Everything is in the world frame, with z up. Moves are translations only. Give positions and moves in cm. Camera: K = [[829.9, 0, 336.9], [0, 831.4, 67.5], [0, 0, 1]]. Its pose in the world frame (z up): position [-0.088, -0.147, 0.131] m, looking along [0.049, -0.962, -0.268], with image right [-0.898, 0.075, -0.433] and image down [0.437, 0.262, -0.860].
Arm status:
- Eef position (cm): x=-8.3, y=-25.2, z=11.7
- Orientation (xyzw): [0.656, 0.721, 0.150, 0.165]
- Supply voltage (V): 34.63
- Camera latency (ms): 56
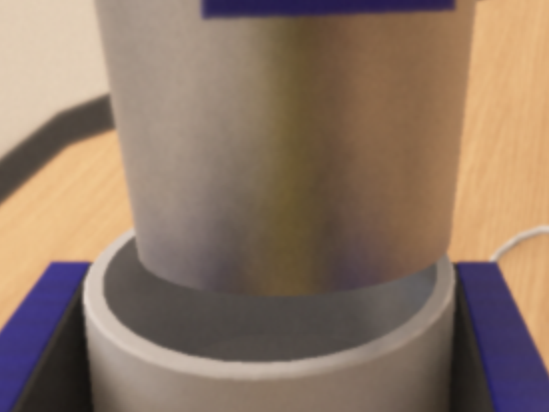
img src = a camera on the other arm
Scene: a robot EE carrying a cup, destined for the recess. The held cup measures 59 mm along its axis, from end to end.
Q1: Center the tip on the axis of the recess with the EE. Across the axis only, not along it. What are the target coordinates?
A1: x=-8.0, y=-25.2, z=11.8
